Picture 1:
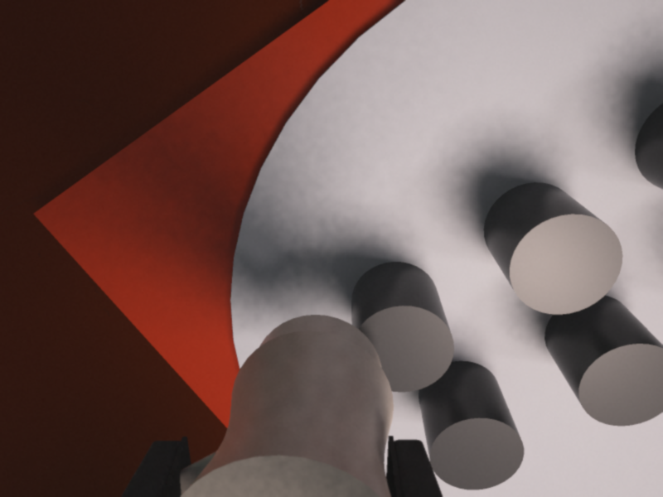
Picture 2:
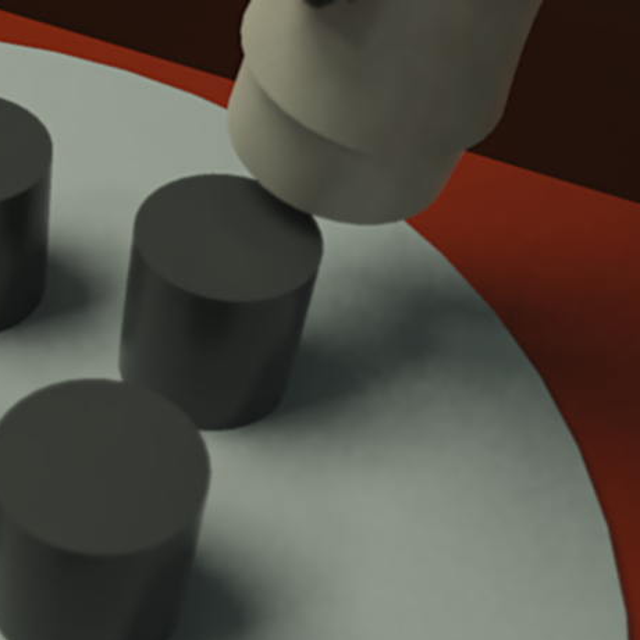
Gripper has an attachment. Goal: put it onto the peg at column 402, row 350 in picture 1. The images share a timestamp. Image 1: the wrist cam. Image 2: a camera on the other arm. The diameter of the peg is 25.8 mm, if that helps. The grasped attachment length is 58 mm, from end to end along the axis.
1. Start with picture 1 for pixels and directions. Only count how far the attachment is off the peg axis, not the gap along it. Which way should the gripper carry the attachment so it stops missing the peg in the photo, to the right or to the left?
It should carry it to the right.
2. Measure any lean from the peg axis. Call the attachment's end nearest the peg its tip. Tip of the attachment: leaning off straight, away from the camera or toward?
Away
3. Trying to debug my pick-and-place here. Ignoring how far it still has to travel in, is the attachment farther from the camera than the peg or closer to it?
Farther
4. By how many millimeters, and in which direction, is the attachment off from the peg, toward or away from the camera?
3.1 mm away from the camera
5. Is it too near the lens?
No
